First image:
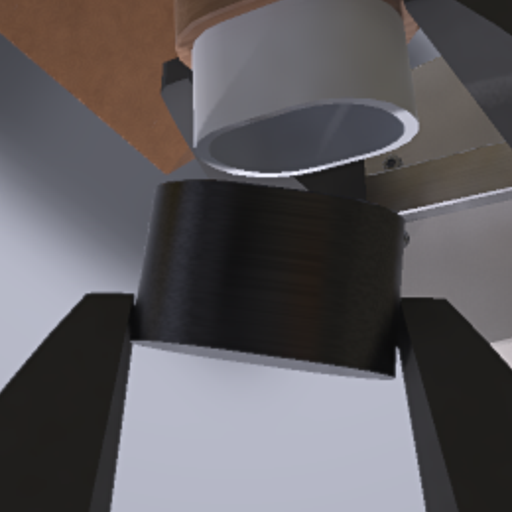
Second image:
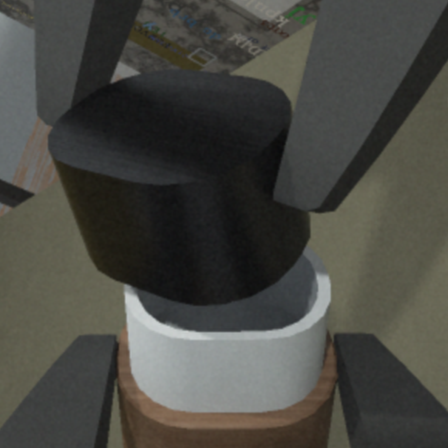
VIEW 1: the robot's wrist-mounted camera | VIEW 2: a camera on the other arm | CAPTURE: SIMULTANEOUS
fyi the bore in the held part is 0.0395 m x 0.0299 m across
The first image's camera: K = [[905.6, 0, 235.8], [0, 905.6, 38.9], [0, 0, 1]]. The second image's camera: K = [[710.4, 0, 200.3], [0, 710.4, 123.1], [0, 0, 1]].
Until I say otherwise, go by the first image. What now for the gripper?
Swing the held part's tail end 11 degrees right and 5 degrees to the near side, pivoting on its leading end. Turn it 35 degrees counterclockwise, as seen from its tail end. Shift the held part 5.3 mm right and 2.0 mm to the near side. Then guide it straight on.
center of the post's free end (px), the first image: (305, 141)
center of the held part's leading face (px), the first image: (278, 208)
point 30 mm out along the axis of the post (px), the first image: (320, 323)
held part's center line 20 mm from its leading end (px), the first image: (264, 333)
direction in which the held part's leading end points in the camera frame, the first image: [0.13, -0.92, 0.37]
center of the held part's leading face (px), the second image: (196, 232)
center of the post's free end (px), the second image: (226, 279)
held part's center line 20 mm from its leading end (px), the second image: (171, 140)
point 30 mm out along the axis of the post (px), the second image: (229, 145)
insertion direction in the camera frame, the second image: [0.01, 0.85, 0.52]
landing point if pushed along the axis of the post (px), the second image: (197, 276)
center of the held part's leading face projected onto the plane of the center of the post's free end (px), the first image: (274, 147)
